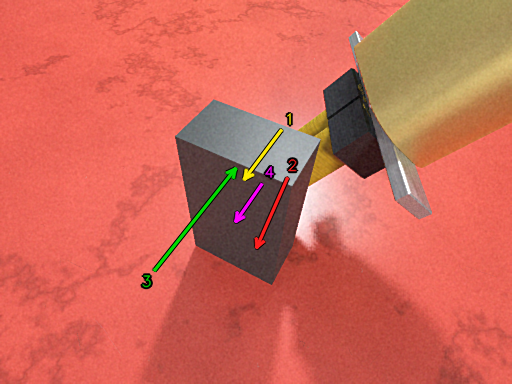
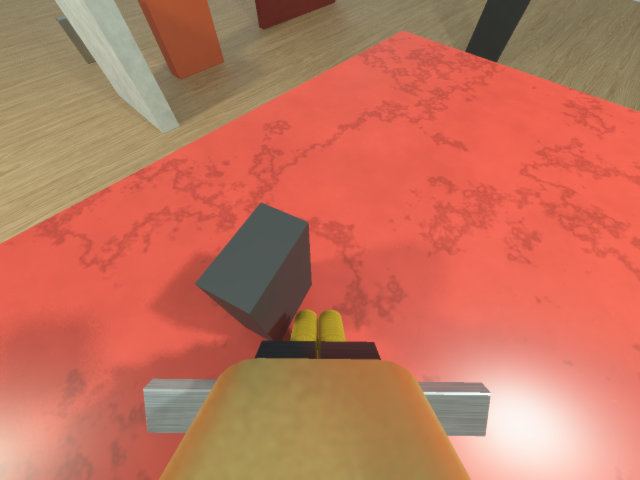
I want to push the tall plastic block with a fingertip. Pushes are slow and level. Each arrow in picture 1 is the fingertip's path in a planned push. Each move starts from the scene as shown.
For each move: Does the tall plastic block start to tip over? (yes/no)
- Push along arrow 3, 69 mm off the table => yes
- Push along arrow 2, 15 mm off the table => no
